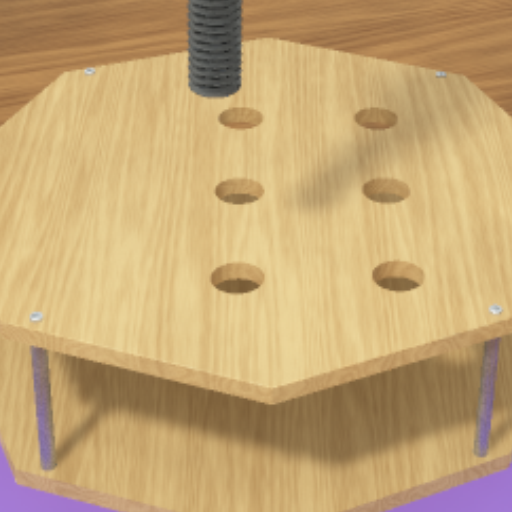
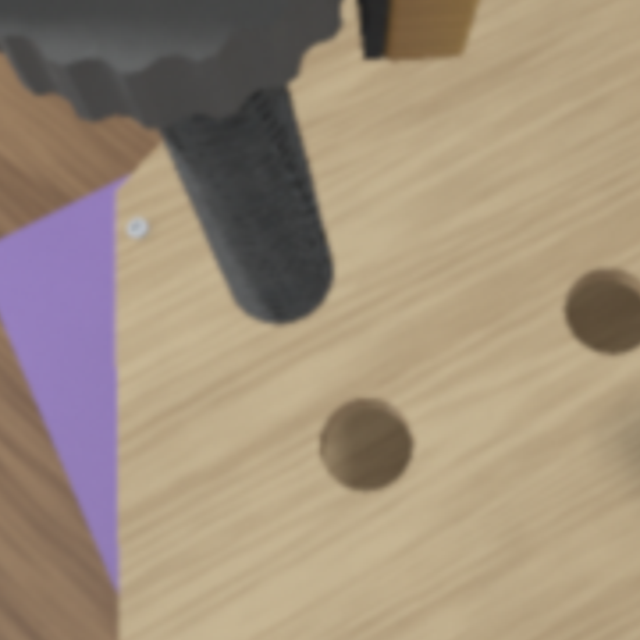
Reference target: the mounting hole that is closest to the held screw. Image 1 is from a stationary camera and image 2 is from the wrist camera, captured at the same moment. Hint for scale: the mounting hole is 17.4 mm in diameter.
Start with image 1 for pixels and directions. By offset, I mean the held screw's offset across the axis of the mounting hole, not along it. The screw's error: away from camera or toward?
Toward the camera.
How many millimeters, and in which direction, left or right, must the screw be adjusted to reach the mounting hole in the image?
6.7 mm, right
